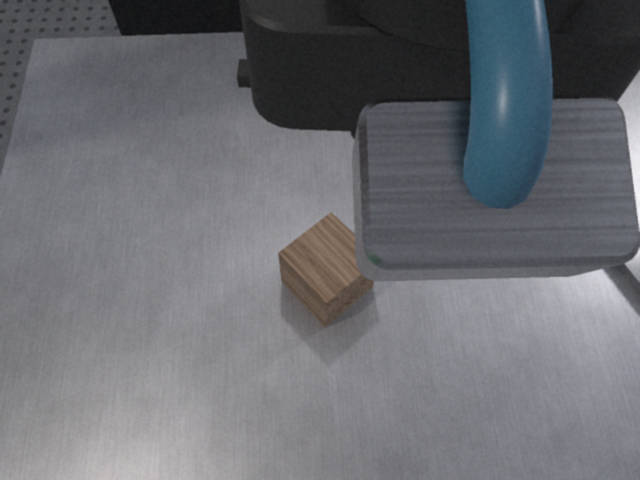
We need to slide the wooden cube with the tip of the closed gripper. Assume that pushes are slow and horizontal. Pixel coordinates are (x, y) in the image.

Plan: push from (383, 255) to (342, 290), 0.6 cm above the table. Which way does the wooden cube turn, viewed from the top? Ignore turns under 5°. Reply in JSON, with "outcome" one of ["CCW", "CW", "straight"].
{"outcome": "CW"}
